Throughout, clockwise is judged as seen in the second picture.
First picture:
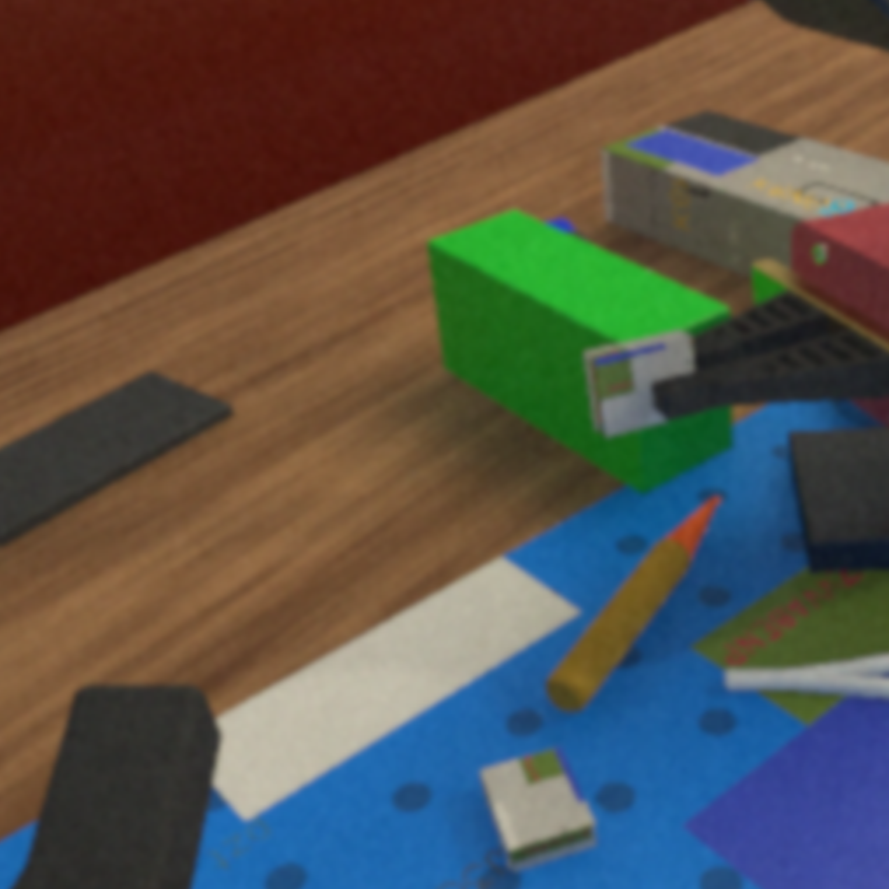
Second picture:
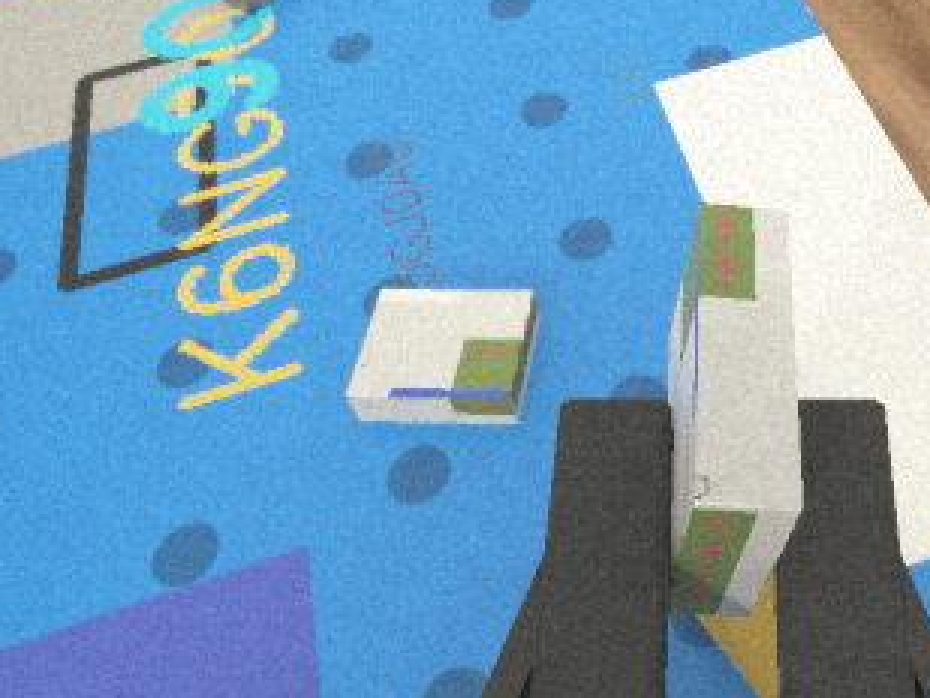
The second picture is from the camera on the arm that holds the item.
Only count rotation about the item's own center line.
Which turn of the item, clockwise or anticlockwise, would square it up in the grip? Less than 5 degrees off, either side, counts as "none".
anticlockwise

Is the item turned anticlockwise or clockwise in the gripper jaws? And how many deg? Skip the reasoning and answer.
clockwise, 9.0 degrees
